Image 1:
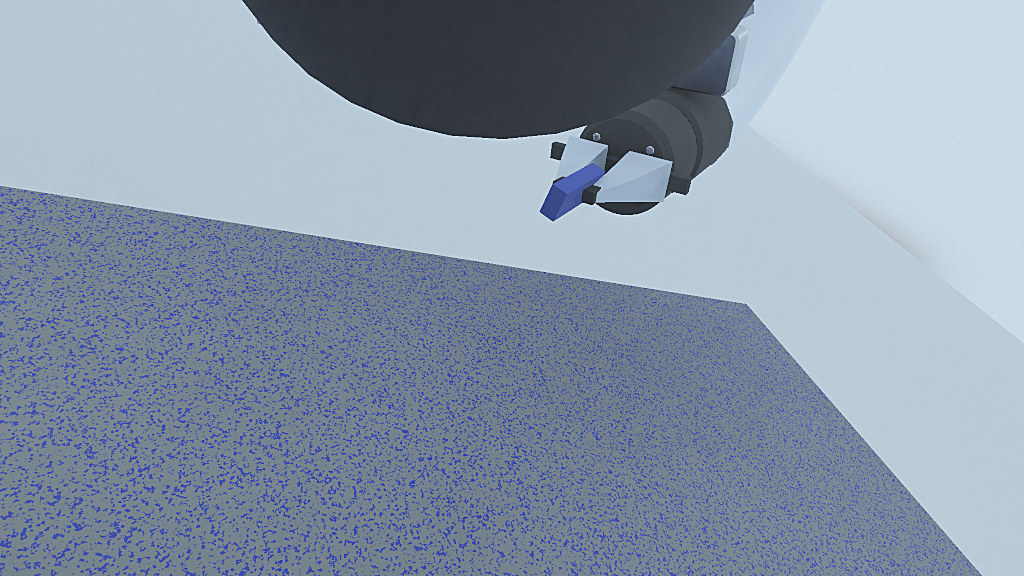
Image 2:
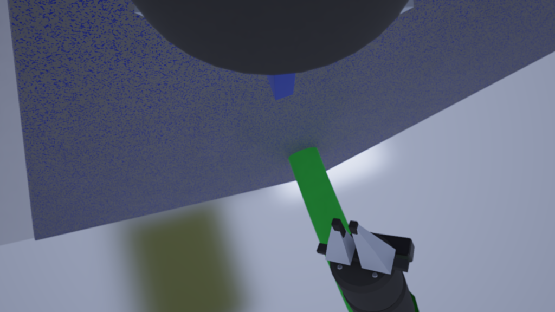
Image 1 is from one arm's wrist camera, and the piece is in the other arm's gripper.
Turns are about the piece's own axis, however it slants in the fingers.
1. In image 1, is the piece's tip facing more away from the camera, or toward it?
toward

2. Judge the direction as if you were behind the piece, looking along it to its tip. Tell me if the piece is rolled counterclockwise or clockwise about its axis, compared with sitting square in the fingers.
counterclockwise

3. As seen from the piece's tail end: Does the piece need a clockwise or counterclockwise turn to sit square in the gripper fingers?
clockwise

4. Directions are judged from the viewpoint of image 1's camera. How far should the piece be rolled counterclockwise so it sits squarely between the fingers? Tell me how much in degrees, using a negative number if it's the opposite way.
+18
